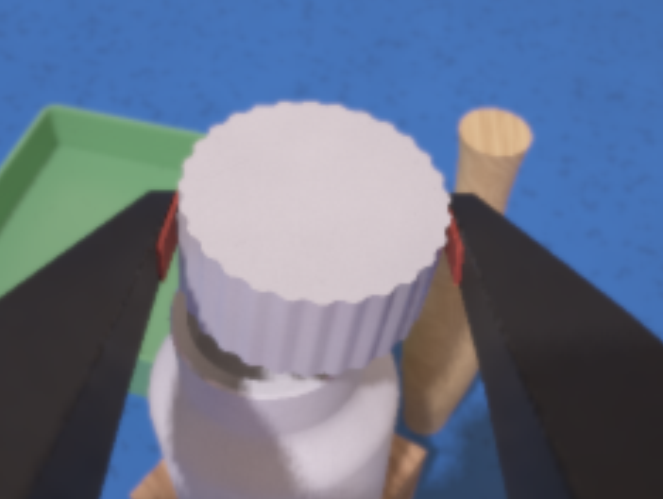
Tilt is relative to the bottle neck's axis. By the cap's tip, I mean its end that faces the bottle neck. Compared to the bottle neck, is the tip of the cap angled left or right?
Left.

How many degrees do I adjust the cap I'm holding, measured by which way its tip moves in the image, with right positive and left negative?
7°

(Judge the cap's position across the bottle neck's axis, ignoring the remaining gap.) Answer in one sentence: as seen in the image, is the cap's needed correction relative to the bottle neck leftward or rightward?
Its needed correction is leftward.
